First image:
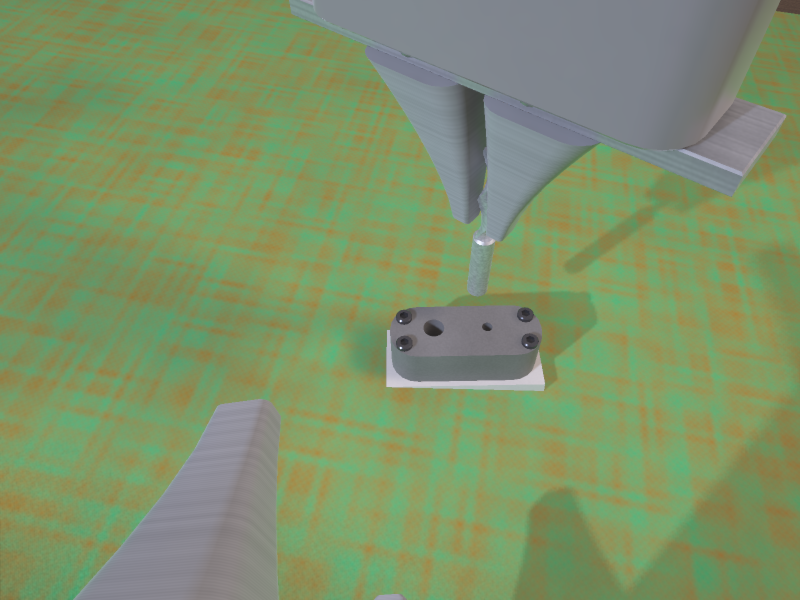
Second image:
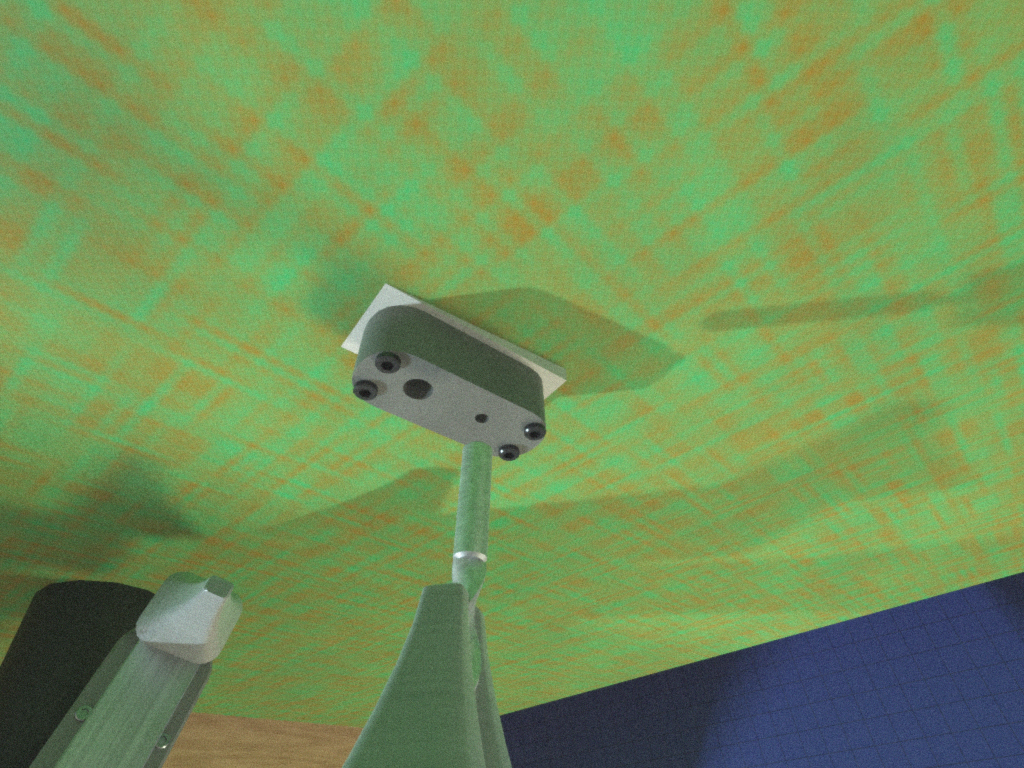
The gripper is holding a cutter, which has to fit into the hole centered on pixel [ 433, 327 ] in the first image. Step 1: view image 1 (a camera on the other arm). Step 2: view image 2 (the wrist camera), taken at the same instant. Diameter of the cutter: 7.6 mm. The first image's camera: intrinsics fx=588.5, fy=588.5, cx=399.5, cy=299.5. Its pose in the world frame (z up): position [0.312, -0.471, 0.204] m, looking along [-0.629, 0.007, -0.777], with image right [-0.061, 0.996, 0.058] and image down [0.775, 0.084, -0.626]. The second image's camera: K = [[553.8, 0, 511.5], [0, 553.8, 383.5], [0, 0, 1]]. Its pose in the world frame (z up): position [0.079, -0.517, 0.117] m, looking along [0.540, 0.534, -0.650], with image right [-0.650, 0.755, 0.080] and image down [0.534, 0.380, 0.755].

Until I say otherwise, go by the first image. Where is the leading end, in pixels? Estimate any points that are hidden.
(476, 289)
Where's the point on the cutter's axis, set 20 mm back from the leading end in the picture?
(481, 254)
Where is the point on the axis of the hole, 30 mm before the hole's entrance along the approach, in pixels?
(435, 277)
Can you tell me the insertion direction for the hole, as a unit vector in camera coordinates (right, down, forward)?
[0.02, 0.63, 0.78]
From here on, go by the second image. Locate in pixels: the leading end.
(477, 447)
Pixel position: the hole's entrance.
(418, 389)
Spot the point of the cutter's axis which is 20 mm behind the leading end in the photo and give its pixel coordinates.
(472, 519)
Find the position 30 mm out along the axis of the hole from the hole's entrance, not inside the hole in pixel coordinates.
(404, 484)
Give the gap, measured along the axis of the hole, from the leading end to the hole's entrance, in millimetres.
16.0
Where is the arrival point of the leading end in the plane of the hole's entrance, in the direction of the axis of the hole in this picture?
(479, 401)
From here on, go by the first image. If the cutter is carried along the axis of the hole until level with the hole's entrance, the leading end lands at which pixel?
(473, 315)
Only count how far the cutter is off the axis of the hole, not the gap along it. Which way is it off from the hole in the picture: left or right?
Right
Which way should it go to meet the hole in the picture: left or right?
Left
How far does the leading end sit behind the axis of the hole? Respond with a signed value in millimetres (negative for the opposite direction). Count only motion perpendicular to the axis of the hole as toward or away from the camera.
7.7
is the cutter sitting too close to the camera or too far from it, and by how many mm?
too far from the camera, 7.7 mm
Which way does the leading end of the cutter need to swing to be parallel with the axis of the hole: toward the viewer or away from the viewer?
Toward
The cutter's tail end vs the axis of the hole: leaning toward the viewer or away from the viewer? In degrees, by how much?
3.4° toward
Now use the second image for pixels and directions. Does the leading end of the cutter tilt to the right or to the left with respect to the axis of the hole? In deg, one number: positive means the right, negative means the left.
1.5
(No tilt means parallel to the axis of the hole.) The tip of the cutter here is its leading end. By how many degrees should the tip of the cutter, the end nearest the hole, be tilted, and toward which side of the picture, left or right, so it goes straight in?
1.5° to the left
